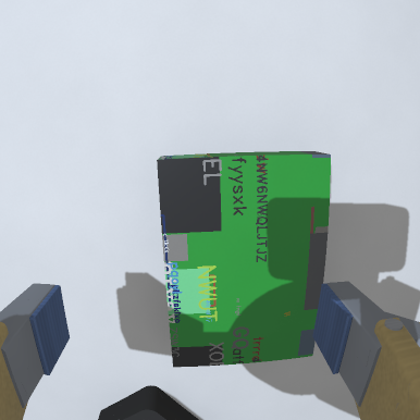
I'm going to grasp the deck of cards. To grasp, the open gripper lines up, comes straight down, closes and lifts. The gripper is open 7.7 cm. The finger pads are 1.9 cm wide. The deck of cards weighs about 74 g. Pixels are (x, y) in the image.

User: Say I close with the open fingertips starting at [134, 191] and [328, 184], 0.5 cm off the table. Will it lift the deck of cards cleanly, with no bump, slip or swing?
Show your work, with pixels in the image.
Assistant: Way in: clear.
The fingers overlap it by 1.2 cm from their tips.
Width at the pads: 6.1 cm
Once gripped, the pads press on it head-on.
Weight: about 74 g
Center of mass: [244, 264], 3.1 cm horizontally from the middle of where it's gripped
The pads can hold that.
Answer: Yes.
